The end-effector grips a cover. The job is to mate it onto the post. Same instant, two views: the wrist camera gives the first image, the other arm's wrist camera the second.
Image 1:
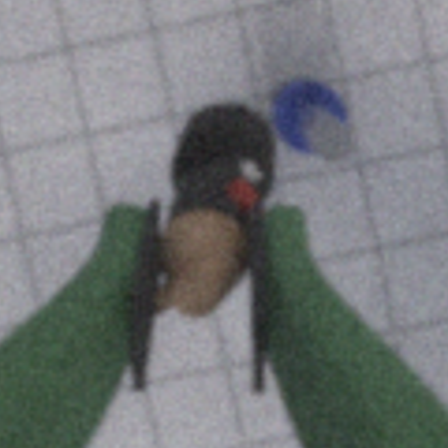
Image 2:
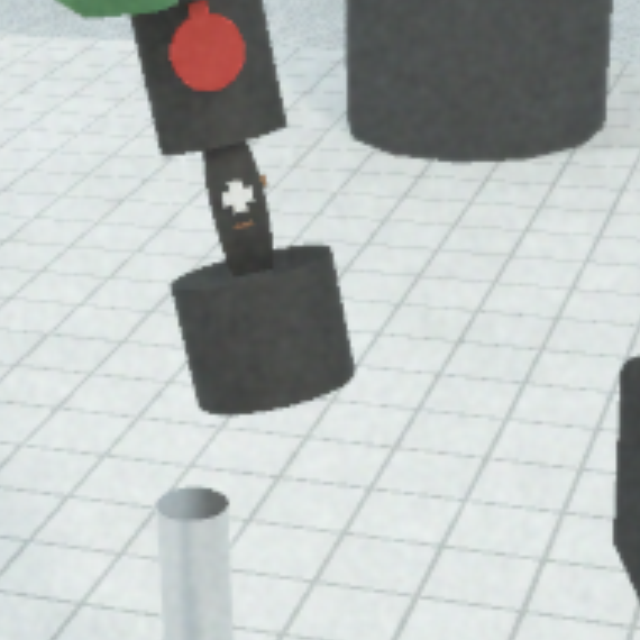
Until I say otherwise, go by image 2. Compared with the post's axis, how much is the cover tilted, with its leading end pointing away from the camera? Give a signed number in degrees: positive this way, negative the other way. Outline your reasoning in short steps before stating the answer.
If it were straight, the cover would be seen about 66° from end-on
It's seen about 77° from end-on
Its rear end leans 77 - 66 = 11° away from the camera, so its leading end points towards the camera
Answer: -11
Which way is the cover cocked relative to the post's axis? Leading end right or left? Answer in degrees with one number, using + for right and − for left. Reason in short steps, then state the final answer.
Leading end at (277, 390)
30 mm back along its center line: (206, 58)
If it were straight, that would be at (270, 60)
The difference has a component of 62.9 px left
At about 11.75 px/mm, that's 62.9 / 11.75 = 5.4 mm
Its rear end leans asin(5.4 / 30) = 10° that way, so its leading end points right
Answer: 10
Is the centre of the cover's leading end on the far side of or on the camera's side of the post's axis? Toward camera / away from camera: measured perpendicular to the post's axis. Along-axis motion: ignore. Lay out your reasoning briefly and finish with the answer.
Leading end at (277, 390), post at (191, 503)
Gap along the axis ≈ 4.1 mm
Pushed straight on, it lands at (277, 430)
Its miss has a component of 69.6 px away from the camera
Scale that way ≈ 4.98 px/mm
Offset = 69.6 / 4.98 = 14.0 mm
Answer: Far side
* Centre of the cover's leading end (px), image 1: (227, 148)
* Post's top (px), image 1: (333, 142)
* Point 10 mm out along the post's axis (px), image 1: (337, 147)
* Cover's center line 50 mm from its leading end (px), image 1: (196, 286)
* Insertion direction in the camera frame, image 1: [0.01, -0.13, 0.99]
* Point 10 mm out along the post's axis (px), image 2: (186, 398)
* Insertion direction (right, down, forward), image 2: [0.05, 0.84, 0.53]
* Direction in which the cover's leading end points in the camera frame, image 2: [0.22, 0.91, 0.34]
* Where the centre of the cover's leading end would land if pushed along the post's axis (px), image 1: (227, 146)
